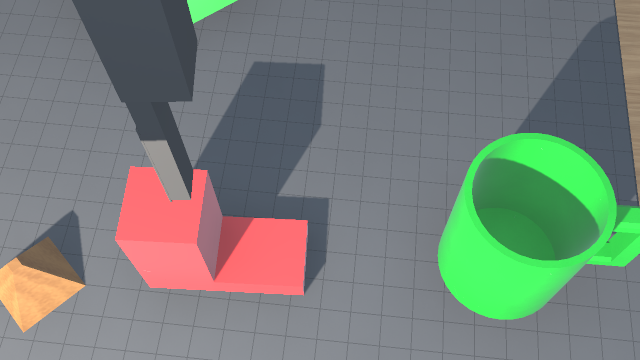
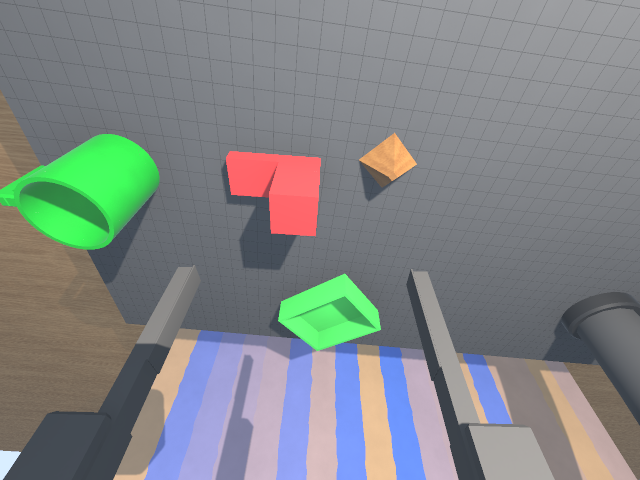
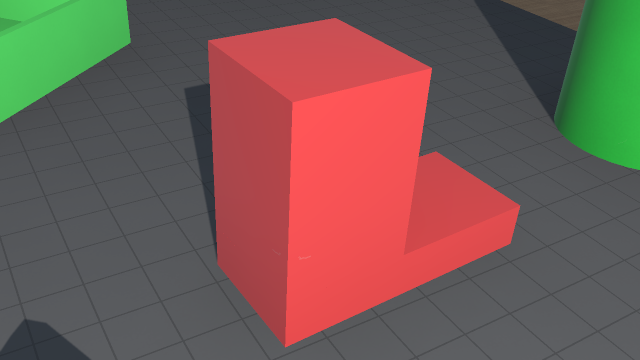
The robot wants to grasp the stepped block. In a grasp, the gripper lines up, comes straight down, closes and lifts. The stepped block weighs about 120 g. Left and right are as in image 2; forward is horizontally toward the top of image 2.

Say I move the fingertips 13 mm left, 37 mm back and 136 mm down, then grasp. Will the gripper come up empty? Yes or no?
No

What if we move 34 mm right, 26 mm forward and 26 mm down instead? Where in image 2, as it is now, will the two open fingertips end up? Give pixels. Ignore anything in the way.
[277, 193] and [485, 195]

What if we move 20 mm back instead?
[209, 301] and [400, 305]

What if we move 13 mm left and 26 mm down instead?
[190, 235] and [372, 238]

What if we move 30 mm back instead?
[213, 313] and [396, 317]

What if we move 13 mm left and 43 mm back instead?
[195, 327] and [368, 330]

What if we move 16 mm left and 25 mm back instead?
[179, 306] and [365, 310]

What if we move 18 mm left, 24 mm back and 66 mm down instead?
[215, 224] and [354, 226]

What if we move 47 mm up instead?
[148, 379] and [439, 387]
